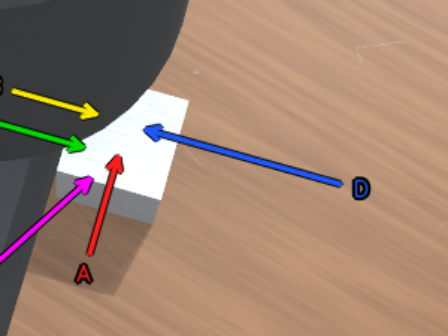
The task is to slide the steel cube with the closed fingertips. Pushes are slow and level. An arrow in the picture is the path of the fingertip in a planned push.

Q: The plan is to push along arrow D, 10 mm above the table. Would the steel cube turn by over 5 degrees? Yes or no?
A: Yes
